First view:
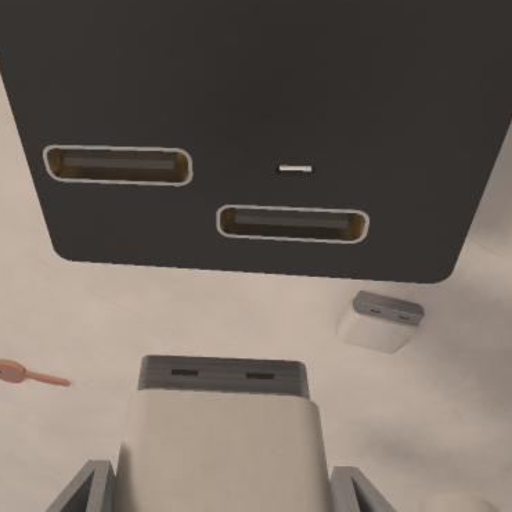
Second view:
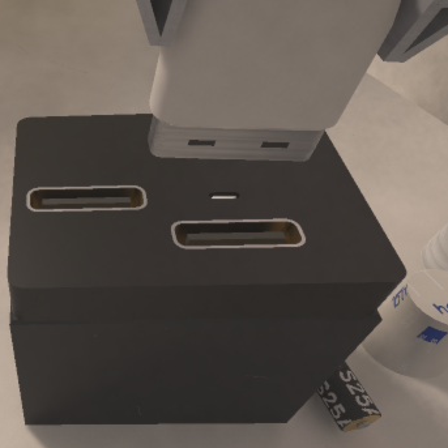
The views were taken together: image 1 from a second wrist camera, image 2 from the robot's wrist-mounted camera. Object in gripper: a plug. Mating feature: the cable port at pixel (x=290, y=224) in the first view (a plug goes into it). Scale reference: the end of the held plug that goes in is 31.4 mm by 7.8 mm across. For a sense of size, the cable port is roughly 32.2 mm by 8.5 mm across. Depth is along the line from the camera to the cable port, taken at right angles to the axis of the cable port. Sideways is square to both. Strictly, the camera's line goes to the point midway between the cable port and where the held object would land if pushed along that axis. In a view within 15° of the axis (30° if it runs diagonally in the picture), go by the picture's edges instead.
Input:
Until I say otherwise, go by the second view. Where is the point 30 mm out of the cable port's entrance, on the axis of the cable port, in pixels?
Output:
(278, 131)

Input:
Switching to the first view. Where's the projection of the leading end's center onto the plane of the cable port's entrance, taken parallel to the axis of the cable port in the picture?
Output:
(232, 248)

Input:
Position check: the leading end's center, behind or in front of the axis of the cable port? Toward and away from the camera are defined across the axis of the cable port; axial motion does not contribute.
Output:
Behind

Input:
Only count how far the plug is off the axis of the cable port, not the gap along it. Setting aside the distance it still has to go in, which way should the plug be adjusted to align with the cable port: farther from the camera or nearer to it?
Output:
Nearer

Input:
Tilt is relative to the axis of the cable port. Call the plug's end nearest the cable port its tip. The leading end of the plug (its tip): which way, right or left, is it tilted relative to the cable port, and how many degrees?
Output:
Left, 3°

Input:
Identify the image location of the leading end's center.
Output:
(222, 368)

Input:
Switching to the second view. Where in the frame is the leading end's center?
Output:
(227, 148)

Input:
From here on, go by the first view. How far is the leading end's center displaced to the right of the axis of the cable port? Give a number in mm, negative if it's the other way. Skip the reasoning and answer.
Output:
-13.5

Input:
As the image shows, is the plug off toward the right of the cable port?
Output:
No

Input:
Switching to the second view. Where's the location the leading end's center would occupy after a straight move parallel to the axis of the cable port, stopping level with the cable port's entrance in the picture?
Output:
(191, 259)

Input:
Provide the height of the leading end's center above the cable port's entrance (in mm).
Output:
32.5 mm

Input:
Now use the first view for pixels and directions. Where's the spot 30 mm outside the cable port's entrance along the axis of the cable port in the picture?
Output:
(295, 335)

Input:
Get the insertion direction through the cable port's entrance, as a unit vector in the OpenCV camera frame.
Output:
[0.15, -0.61, 0.78]

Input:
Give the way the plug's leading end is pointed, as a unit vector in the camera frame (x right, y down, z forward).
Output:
[0.09, -0.61, 0.79]

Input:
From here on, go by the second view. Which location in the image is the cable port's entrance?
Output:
(237, 233)

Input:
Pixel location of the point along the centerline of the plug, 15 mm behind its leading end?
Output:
(256, 73)
